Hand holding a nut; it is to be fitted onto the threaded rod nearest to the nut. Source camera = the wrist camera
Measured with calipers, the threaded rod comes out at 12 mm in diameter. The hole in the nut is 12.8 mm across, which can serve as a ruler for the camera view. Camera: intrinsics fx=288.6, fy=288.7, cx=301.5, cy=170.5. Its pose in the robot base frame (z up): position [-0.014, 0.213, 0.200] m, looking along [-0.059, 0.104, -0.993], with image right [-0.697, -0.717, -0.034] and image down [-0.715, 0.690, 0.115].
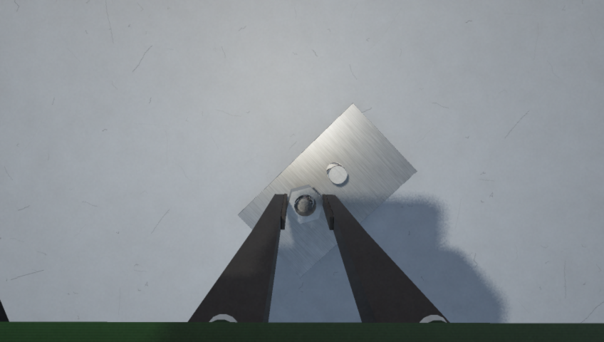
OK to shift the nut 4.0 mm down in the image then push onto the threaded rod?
No. Tilt the nut's tail end 7° left, pivoting on its leading end. Then make that move, and push it straight on.
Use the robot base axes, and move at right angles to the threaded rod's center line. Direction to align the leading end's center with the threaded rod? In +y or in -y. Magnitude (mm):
+y, 3.0 mm
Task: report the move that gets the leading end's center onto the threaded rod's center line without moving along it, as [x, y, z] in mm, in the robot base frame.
[-2.7, 3.0, 0.0]
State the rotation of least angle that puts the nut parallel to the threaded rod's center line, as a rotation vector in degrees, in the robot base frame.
[-5, 5, 0]
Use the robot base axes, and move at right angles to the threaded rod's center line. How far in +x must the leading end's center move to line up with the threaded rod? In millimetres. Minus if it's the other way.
-2.7
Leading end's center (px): [303, 201]
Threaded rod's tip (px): [303, 207]
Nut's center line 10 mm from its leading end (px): [305, 205]
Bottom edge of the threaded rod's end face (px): [303, 216]
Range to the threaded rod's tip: 18.0 cm
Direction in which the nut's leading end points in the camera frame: [-0.09, -0.12, 0.99]
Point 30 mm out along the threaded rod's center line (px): [301, 221]
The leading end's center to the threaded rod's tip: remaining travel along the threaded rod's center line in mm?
Can't tell exactly from nearly end-on: probably 0 to 6 mm. A side view would settle it.
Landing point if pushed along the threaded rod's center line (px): [303, 201]
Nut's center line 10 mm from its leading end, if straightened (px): [303, 205]
